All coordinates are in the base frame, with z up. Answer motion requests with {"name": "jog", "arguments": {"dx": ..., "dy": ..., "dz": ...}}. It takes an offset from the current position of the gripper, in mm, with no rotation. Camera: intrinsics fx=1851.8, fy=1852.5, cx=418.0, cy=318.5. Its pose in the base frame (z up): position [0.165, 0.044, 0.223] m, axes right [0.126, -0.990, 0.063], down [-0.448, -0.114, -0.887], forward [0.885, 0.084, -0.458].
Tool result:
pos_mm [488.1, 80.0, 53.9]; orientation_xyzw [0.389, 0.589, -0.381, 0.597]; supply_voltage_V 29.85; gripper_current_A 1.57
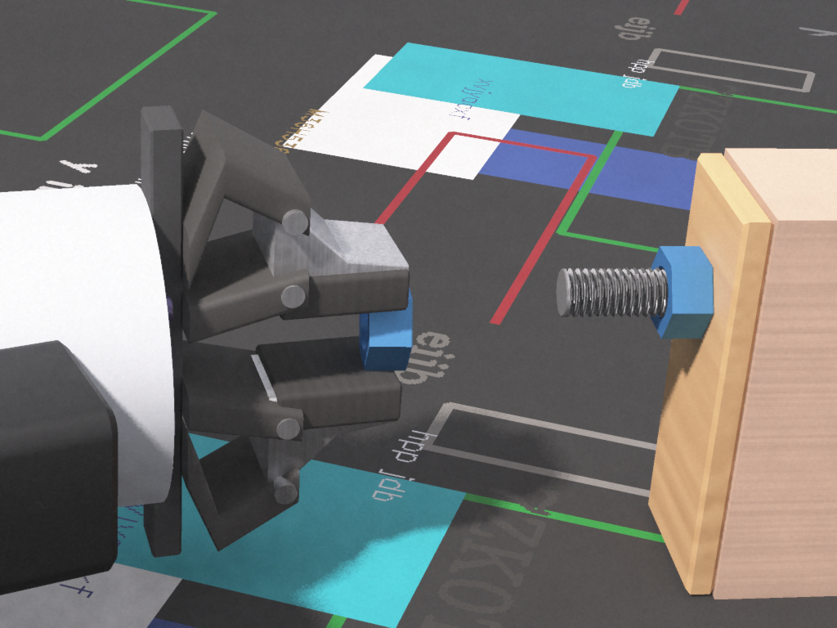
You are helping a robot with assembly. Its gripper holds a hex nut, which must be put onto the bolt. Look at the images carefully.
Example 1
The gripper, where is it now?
[488.1, 80.0, 53.9]
